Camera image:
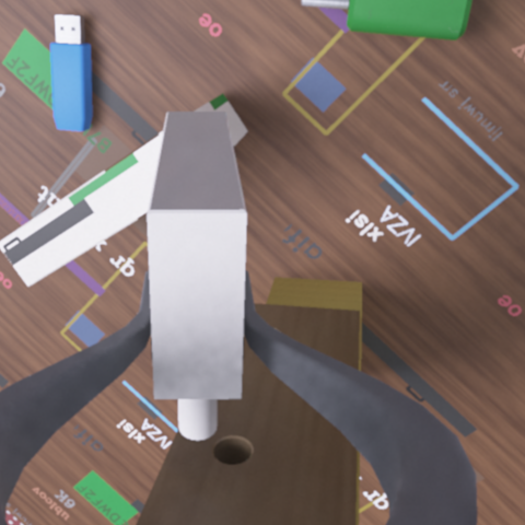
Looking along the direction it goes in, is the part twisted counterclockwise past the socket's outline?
Yes.
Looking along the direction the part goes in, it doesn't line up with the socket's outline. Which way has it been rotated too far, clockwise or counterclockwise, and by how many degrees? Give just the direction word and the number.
counterclockwise 15
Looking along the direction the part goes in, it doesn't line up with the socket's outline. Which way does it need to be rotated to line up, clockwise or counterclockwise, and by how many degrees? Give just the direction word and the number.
clockwise 15
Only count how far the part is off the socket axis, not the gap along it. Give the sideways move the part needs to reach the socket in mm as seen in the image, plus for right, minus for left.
+13 mm
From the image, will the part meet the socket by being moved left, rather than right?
No
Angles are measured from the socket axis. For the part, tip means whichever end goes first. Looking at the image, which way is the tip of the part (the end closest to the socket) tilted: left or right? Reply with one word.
left
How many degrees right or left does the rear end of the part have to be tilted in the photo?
3° left.
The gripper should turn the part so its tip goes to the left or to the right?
So the tip goes to the right.
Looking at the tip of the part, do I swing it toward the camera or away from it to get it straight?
Toward
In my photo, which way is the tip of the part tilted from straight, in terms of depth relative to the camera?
Away from the camera
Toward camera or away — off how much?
3 mm toward the camera.
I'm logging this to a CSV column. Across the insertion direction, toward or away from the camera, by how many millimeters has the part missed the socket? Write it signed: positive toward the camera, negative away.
3
